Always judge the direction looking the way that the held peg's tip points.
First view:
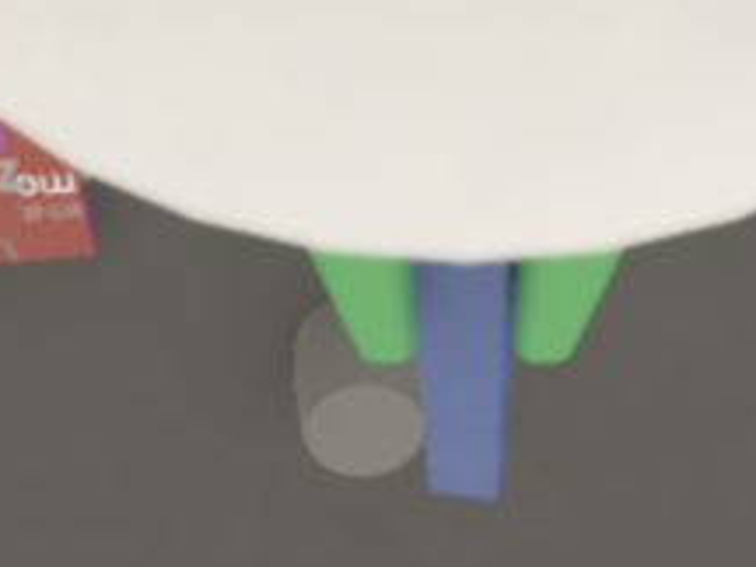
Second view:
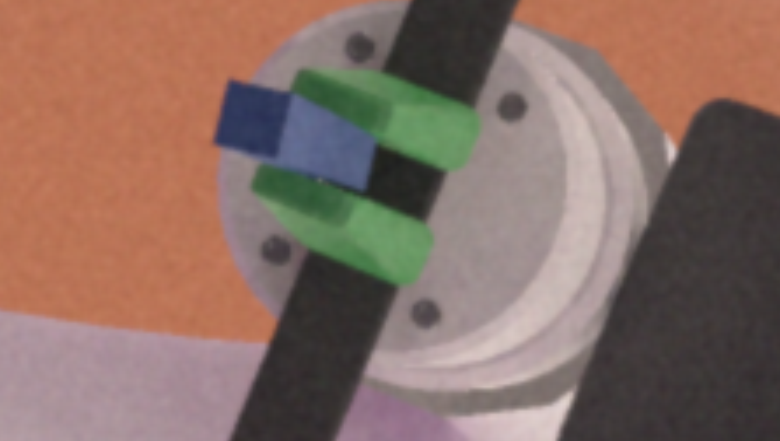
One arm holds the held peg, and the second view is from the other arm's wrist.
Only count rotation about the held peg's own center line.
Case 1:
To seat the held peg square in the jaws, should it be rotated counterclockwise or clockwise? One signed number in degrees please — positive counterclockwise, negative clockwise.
9
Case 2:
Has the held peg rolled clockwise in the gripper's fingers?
Yes
